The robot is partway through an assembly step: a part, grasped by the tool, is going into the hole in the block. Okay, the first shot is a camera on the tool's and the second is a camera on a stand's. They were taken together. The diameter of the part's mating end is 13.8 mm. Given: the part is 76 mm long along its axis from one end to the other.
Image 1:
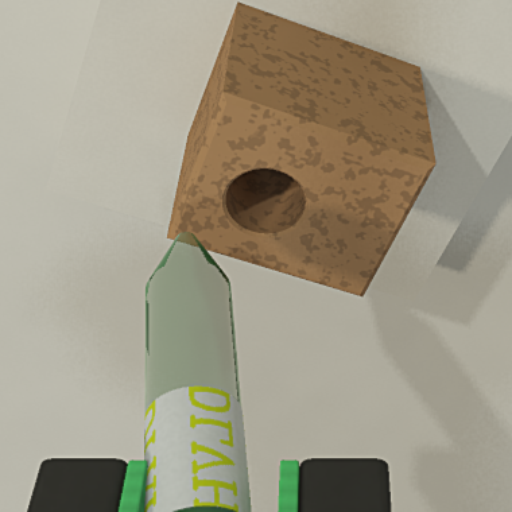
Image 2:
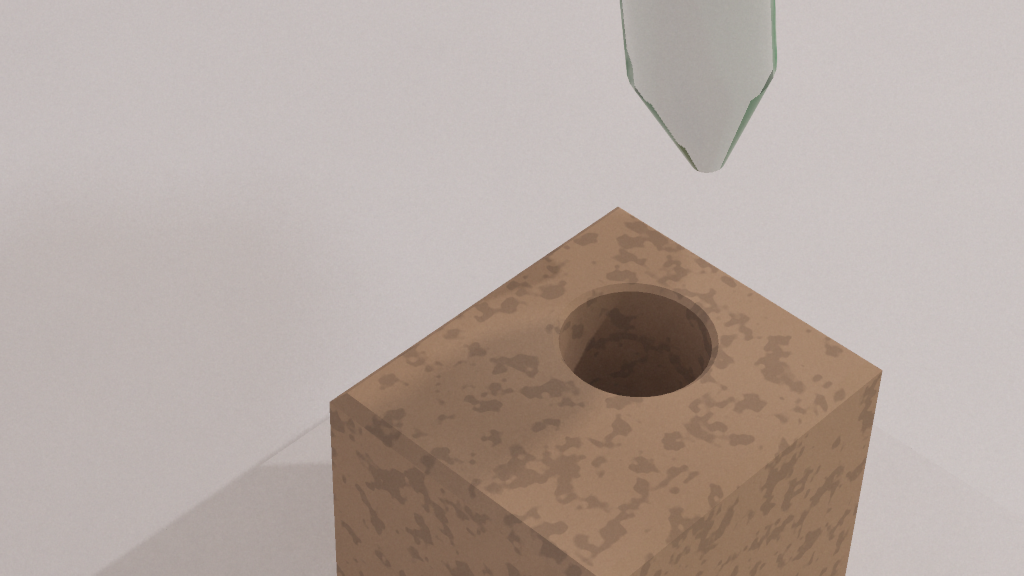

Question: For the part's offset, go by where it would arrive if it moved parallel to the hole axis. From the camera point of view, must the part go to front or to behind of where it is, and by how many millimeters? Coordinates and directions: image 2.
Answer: To front, 11.9 mm
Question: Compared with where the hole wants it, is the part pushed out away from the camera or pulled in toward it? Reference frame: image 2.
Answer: Pushed out
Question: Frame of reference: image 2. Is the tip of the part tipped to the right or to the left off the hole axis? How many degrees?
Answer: Right, 6.9 degrees
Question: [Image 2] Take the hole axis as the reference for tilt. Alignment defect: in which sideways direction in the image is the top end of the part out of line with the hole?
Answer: Left
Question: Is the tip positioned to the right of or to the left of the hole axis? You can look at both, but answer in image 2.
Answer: Right
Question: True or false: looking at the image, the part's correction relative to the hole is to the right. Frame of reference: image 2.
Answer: False
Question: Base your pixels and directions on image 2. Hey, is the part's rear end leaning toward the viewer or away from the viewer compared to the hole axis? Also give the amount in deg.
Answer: Toward, 6.0 degrees
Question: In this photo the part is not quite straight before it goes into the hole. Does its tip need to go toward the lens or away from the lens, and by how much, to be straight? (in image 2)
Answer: Toward the lens, 6.0°
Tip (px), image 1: (186, 239)
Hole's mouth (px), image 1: (265, 203)
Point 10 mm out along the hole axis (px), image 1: (262, 237)
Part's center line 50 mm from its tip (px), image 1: (197, 493)
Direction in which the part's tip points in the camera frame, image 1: [-0.13, -0.64, 0.76]
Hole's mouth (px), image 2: (635, 338)
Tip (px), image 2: (707, 160)
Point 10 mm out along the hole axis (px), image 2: (641, 259)
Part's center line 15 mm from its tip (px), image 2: (700, 41)
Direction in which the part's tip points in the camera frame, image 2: [0.11, 0.68, 0.73]
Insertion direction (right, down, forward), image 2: [-0.02, 0.74, 0.67]
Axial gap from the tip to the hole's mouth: 12.9 mm
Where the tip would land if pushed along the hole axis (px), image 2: (697, 261)
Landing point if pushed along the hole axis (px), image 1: (194, 195)
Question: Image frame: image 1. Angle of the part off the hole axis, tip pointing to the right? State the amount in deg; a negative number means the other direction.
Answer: -8.3
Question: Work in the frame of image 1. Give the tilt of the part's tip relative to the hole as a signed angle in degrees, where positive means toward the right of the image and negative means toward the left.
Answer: -8.3°
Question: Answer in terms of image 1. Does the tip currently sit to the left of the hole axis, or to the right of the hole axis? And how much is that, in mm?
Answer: Left, 13.0 mm
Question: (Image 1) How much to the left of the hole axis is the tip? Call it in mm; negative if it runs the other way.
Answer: +13.0
